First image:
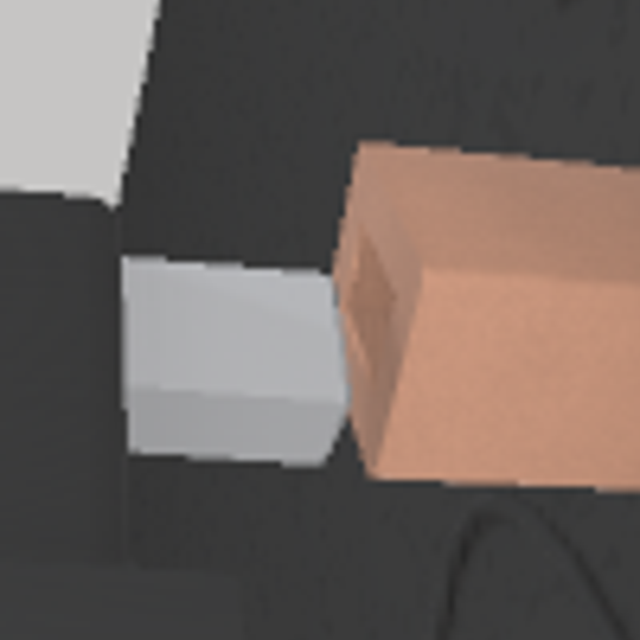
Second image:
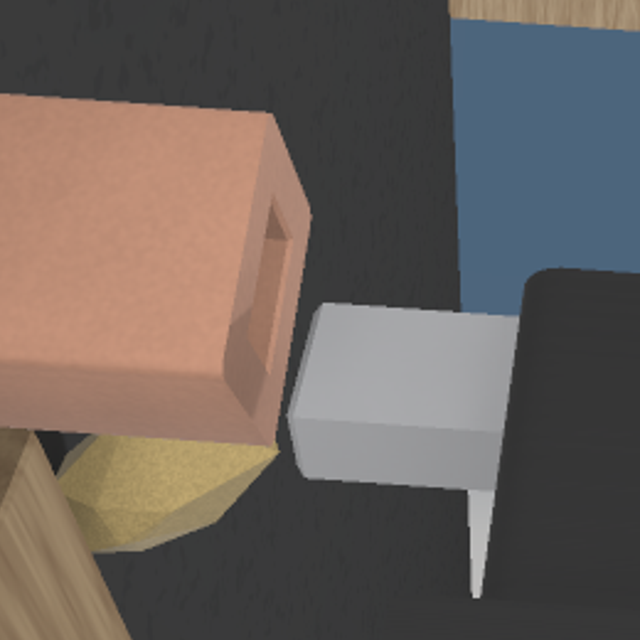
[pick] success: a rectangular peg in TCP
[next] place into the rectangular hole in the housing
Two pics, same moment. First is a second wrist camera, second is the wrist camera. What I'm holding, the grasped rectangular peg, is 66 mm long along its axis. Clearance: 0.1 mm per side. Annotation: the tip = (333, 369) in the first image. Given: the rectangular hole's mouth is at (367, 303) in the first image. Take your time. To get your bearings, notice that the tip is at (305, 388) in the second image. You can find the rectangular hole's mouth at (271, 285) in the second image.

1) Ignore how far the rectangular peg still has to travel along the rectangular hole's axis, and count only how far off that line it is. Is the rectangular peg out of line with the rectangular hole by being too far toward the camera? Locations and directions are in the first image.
Yes
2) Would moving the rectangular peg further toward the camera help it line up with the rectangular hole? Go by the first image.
No
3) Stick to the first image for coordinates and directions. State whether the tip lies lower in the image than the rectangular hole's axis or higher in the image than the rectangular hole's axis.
lower
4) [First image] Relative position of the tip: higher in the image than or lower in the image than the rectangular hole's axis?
lower
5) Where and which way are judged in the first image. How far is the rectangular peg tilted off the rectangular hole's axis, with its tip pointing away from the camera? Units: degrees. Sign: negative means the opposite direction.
0
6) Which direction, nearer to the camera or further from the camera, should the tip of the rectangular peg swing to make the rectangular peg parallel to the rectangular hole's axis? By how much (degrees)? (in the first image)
0°
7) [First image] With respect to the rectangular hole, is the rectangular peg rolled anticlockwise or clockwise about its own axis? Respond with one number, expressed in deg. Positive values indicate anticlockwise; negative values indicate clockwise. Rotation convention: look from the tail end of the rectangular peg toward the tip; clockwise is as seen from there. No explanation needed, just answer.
-20
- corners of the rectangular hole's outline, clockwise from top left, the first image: (361, 224), (393, 298), (372, 387), (343, 308)
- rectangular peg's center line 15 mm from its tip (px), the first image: (155, 356)
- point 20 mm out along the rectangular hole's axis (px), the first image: (144, 287)
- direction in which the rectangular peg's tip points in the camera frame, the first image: [1.00, 0.08, 0.00]
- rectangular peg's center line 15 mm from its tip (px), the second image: (474, 401)
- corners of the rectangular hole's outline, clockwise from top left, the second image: (273, 197), (291, 240), (269, 370), (248, 334)
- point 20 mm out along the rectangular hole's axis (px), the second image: (488, 300)
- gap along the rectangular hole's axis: 4.8 mm
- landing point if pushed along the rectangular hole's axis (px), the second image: (251, 384)
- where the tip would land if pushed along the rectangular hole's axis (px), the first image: (389, 373)
